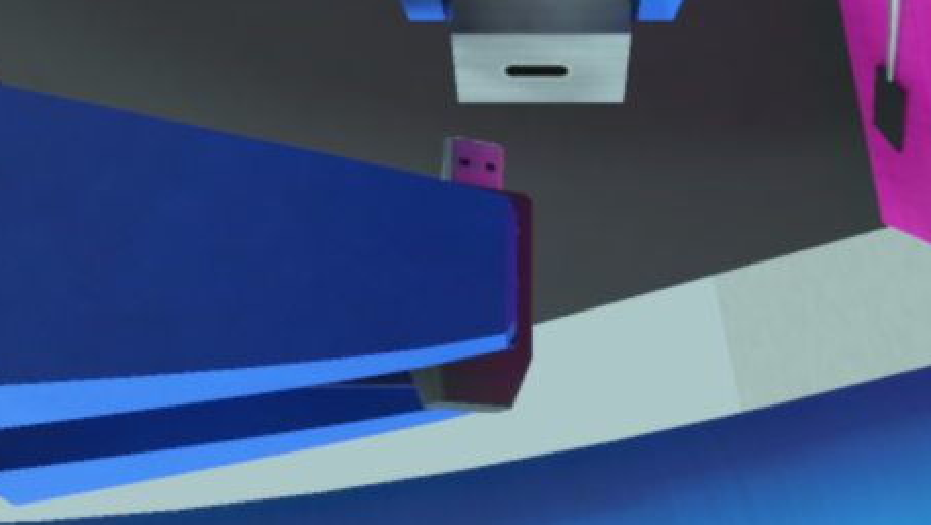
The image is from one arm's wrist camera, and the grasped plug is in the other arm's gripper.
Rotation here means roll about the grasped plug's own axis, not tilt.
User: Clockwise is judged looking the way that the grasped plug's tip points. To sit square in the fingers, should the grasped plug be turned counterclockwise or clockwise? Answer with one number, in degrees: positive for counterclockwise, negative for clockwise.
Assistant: 30
